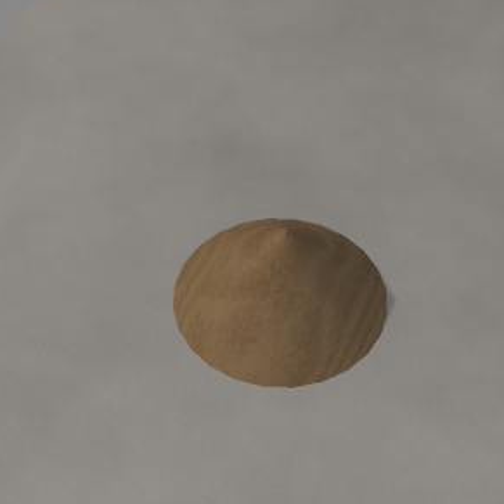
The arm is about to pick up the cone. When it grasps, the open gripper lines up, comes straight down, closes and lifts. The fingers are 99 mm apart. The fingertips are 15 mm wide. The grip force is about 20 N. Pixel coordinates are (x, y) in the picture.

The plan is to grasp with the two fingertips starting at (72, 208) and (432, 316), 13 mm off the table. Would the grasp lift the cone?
No.
